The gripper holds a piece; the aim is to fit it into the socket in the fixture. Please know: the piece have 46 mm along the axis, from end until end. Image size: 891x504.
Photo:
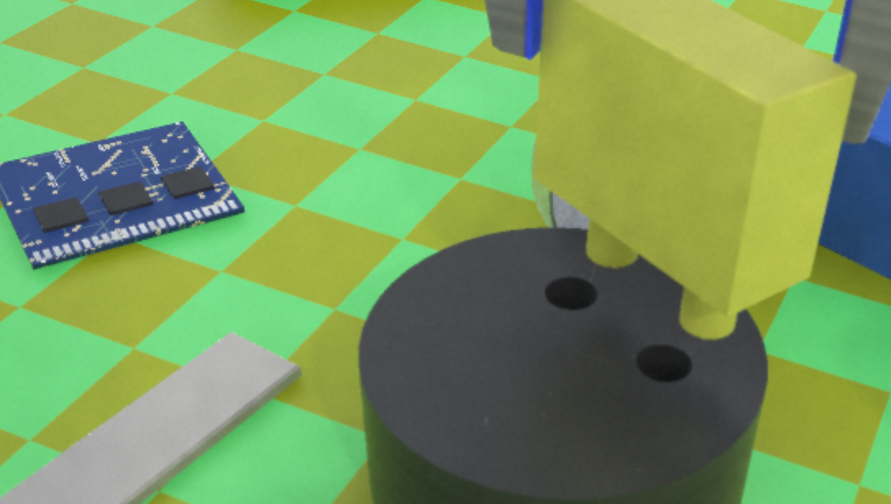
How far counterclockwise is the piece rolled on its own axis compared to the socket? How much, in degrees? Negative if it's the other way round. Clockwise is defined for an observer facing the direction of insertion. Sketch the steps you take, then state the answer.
Across its leading end, its midline runs from (595, 243) to (725, 338)
Matched to the socket, that would run from (592, 244) to (728, 336)
So it's rolled about 3° clockwise
Final answer: -3
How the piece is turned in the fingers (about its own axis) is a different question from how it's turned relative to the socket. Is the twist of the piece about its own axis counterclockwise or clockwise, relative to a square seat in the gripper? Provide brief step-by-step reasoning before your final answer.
Across its leading end, its midline runs from (595, 243) to (725, 338)
Square in the fingers, that would run from (569, 262) to (749, 316)
So it's rolled about 28° clockwise
Final answer: clockwise
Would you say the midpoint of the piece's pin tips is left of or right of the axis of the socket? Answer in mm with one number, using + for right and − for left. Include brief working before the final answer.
Leading end at (657, 288), socket at (616, 327)
Gap along the axis ≈ 9.8 mm
Pushed straight in, it lands at (651, 333)
Its miss has a component of 36.2 px right
Scale that way ≈ 5.79 px/mm
Offset = 36.2 / 5.79 = 6.3 mm
Final answer: 6.3
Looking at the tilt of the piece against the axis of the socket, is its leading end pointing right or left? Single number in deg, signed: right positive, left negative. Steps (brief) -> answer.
Leading end at (657, 288)
30 mm back along its center line: (679, 127)
If it were straight, that would be at (677, 131)
The difference has a component of 1.5 px right
At about 6.64 px/mm, that's 1.5 / 6.64 = 0.2 mm
Its tail end leans asin(0.2 / 30) = 0° that way
Final answer: 0
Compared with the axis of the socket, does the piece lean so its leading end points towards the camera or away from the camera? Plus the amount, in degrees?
towards, 2°
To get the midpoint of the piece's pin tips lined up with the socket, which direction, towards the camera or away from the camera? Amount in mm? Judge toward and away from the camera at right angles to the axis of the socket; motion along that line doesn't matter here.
away, 0.7 mm
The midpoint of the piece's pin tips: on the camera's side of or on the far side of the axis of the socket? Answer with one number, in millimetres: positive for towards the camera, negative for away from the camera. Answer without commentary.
0.7
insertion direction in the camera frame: [-0.07, 0.75, 0.66]
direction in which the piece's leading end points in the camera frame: [-0.08, 0.78, 0.62]
